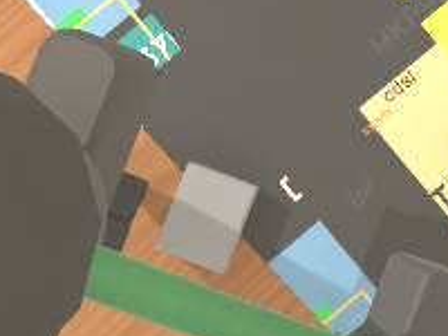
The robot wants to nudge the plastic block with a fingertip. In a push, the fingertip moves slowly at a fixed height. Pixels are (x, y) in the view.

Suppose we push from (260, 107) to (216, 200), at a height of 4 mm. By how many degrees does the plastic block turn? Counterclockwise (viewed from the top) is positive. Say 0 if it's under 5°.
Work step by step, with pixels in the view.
In the view, it goes mostly down.
The center of mass is at (207, 217).
The push's line passes through the center of mass.
Pushing down, through the center of mass, slides it with almost no turn.
Answer: 0
